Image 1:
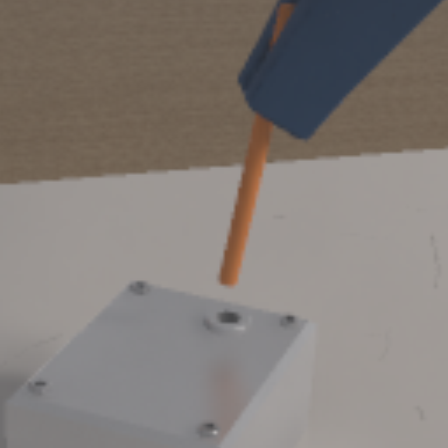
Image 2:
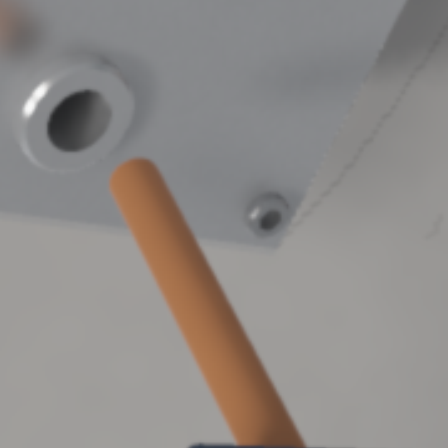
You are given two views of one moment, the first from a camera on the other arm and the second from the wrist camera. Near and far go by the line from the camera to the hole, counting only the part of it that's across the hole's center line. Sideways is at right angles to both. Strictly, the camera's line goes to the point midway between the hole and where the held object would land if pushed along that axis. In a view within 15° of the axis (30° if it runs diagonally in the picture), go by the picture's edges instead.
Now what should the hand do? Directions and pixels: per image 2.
Swing the gripped rod's tail end 7 deg right and 5 deg farther from the camera, pivoting on its tip. Shift the gripped rod 0.6 mm left. Then guide it straight in.

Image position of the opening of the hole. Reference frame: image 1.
[228, 317]

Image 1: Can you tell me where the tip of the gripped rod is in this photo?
[227, 282]

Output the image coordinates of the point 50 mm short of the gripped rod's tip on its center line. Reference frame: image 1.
[275, 72]

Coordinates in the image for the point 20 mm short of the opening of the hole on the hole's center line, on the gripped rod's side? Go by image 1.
[232, 239]

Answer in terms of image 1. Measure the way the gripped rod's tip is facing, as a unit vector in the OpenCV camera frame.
[-0.21, 0.82, 0.53]

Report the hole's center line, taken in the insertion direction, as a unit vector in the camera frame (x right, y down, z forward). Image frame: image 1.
[-0.06, 0.84, 0.54]

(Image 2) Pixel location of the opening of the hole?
[79, 121]

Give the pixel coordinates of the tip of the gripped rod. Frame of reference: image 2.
[133, 178]

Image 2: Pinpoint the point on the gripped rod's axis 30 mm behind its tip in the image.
[256, 416]

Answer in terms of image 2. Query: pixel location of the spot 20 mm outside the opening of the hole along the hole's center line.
[186, 256]

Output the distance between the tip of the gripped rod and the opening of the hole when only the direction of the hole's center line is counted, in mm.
9.2 mm

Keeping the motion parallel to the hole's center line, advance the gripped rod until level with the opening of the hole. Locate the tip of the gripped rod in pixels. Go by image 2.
[86, 119]

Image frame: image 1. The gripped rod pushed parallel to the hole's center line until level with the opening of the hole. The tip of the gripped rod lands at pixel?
[225, 317]

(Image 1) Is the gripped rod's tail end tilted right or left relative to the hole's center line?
right

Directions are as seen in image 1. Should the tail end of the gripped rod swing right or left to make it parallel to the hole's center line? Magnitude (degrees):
left, 9 deg
